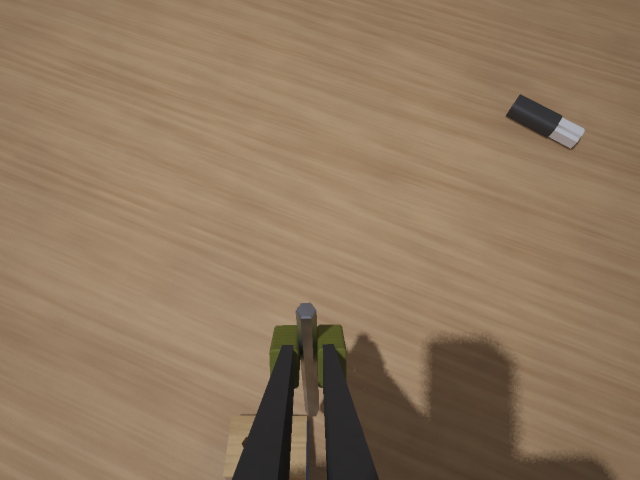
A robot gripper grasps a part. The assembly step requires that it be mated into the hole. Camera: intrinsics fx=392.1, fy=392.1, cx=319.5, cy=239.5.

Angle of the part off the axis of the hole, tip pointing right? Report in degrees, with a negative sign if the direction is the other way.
0
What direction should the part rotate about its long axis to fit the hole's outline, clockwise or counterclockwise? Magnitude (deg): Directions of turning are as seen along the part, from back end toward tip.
clockwise, 2°
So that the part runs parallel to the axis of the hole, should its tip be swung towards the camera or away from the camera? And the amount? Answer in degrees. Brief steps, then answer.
If it were straight, the part would be seen about 17° from end-on
It's seen about 20° from end-on
Its back end leans 20 - 17 = 3° away from the camera, so its tip points towards the camera
Answer: away, 3°
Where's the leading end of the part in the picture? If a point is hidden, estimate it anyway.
(312, 410)
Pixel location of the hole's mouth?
(248, 443)
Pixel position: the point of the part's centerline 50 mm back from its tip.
(308, 356)
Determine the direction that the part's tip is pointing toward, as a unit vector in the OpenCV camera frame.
[0.01, 0.68, 0.73]
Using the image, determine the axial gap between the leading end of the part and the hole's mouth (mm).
12.3 mm
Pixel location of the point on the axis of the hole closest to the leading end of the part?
(245, 435)
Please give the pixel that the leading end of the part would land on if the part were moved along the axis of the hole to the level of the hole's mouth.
(312, 419)
